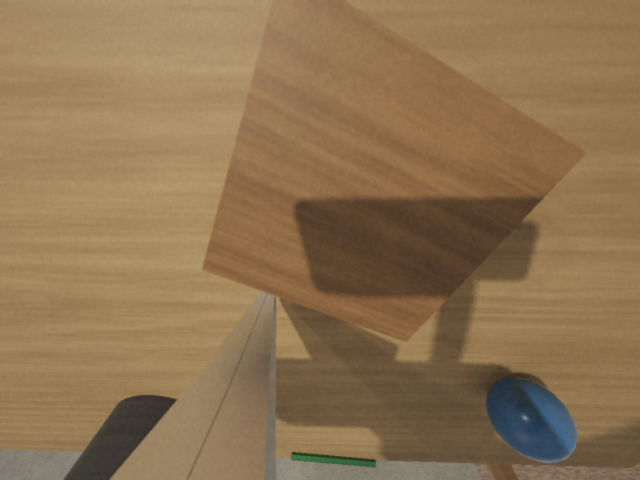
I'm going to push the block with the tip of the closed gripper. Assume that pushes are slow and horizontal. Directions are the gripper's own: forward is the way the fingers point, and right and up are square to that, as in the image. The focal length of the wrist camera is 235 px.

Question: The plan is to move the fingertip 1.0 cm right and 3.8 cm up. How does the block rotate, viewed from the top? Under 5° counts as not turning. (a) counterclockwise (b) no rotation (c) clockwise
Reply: c
